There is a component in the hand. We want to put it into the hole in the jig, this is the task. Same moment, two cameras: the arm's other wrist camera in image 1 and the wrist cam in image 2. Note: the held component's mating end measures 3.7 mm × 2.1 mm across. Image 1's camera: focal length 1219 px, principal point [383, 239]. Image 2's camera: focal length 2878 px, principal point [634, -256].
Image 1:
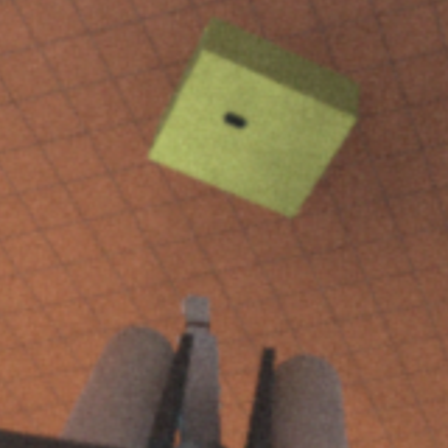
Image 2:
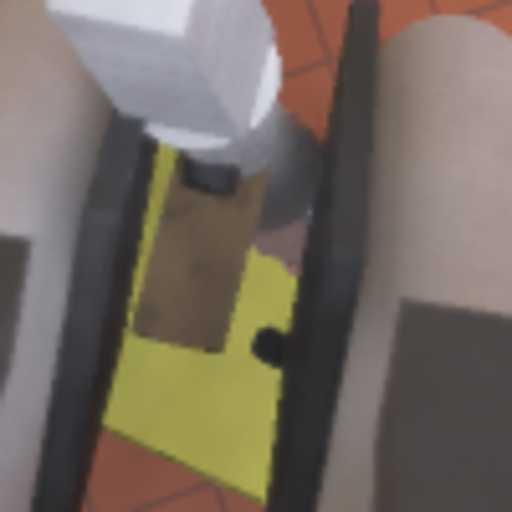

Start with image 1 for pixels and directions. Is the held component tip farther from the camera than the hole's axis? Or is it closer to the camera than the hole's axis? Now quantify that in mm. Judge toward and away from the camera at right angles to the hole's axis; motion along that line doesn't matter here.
farther, 2 mm
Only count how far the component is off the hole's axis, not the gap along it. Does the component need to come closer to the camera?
Yes.
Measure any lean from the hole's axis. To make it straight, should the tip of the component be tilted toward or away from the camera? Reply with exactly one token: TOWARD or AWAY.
AWAY
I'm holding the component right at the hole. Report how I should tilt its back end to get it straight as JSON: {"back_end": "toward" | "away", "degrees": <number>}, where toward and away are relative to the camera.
{"back_end": "toward", "degrees": 3}
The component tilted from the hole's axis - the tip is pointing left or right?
left
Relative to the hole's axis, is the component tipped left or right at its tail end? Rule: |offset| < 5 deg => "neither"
right
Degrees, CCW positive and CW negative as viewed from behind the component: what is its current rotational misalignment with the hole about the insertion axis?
12°
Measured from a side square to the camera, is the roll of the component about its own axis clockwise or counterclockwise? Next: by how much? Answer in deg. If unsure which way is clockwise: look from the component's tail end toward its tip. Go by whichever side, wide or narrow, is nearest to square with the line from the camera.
Unclear from this view: probably between 30 deg clockwise and 9 deg counterclockwise. I'd look again from closer, or from another side.
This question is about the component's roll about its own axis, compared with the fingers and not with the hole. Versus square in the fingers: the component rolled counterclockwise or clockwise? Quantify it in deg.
clockwise, 4 deg
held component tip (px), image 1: [196, 300]
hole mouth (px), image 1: [235, 120]
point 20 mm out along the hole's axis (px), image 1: [219, 193]
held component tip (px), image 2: [311, 263]
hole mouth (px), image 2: [278, 349]
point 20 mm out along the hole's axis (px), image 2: [289, 325]
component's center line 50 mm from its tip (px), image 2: [194, 66]
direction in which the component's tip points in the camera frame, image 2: [0.01, 0.36, 0.93]
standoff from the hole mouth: 43 mm
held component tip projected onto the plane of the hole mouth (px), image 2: [284, 325]
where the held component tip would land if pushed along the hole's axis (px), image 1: [232, 129]
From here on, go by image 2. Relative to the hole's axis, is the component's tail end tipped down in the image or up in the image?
up
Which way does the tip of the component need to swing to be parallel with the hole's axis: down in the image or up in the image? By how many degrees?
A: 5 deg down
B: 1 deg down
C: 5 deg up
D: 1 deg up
C
